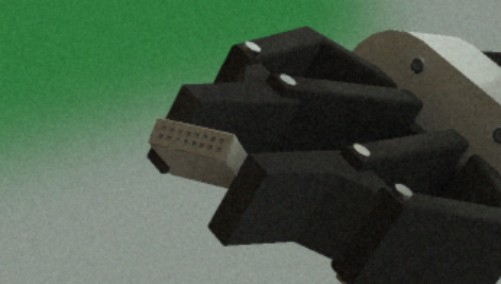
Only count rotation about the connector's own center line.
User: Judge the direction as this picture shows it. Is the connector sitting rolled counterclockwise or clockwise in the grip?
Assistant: Counterclockwise
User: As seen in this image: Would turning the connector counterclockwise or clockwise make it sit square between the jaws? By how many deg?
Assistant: Clockwise, 32°
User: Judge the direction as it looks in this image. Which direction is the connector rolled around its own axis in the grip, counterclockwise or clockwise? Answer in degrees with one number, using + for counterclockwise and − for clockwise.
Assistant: 32
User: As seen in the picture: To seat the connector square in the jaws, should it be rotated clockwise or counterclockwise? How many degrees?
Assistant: Clockwise, 32°
